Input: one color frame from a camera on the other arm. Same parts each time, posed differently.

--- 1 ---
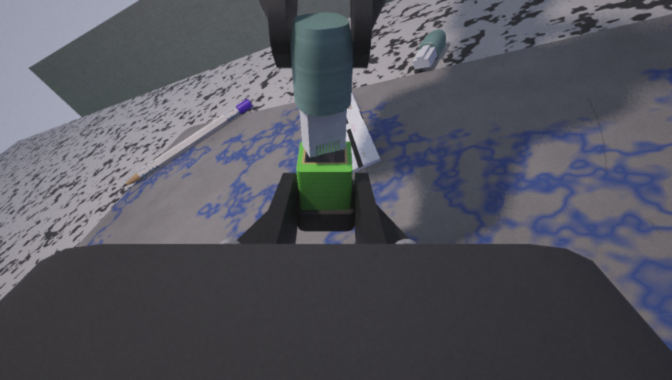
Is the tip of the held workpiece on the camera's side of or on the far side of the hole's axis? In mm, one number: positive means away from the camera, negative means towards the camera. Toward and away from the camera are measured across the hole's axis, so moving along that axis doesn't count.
-0.3
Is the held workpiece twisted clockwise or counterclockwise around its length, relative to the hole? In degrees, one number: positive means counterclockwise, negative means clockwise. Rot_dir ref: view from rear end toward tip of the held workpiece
24

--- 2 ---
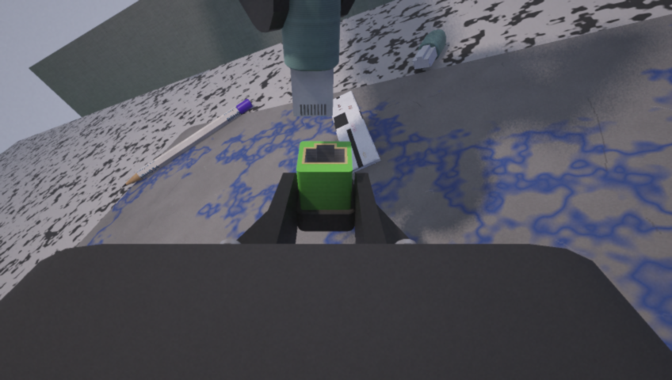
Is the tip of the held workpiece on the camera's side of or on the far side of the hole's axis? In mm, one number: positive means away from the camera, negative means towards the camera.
6.7
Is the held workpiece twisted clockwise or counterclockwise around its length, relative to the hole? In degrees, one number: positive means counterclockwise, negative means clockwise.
4

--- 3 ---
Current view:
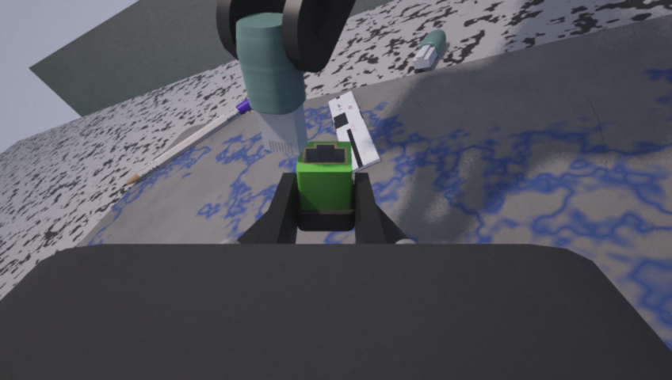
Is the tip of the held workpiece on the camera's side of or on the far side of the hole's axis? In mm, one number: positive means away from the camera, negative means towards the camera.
1.6
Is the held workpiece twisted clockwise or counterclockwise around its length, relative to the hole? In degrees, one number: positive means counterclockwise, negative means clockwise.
-19

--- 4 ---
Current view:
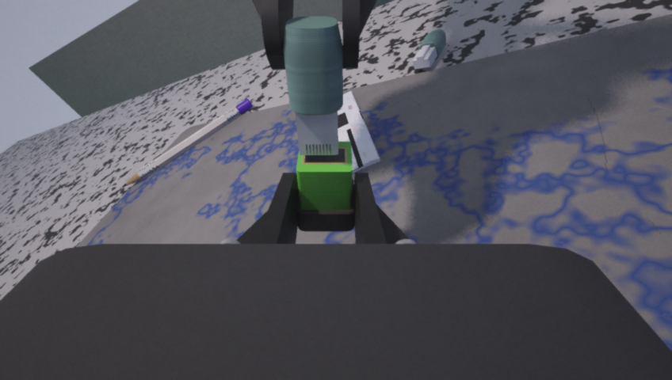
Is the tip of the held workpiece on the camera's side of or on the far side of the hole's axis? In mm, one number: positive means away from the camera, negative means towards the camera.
0.3
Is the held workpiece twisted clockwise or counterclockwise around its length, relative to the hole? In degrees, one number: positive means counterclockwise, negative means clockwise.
-1

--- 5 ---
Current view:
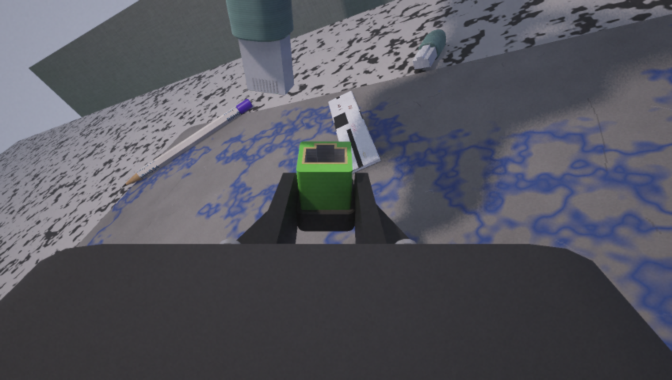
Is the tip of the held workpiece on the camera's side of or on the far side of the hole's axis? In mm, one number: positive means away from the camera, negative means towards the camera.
8.1
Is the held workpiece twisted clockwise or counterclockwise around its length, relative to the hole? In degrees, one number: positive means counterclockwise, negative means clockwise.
-16

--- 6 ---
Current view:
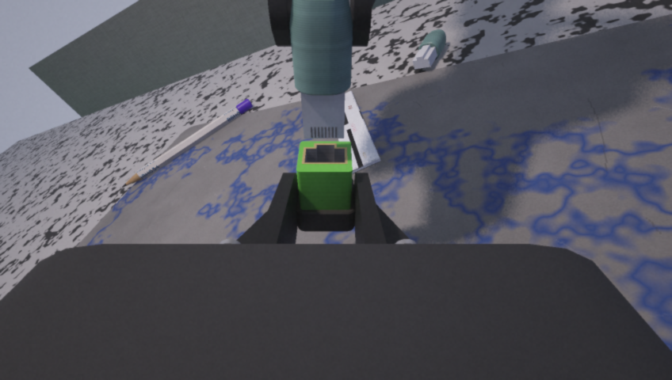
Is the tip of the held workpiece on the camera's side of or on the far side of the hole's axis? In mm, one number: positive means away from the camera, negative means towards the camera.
0.0
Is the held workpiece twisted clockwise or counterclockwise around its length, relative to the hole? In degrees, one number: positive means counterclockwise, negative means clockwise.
0

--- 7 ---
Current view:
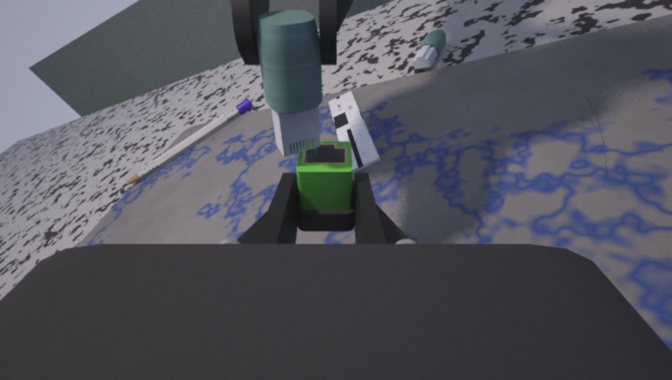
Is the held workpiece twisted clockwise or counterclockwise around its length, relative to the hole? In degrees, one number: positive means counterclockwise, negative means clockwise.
27

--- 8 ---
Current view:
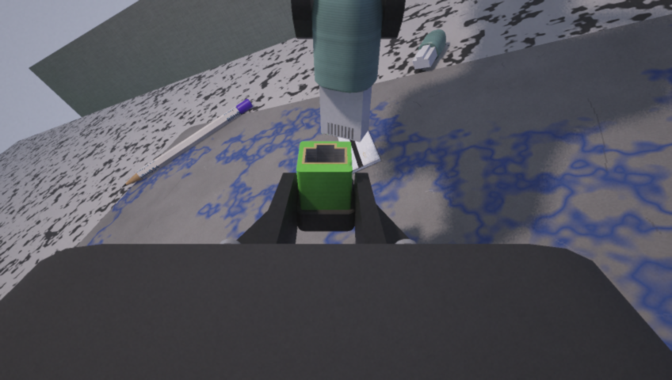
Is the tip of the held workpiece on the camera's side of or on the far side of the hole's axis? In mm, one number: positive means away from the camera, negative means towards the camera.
-5.1
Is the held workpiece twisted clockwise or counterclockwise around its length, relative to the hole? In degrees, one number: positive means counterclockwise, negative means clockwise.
-24
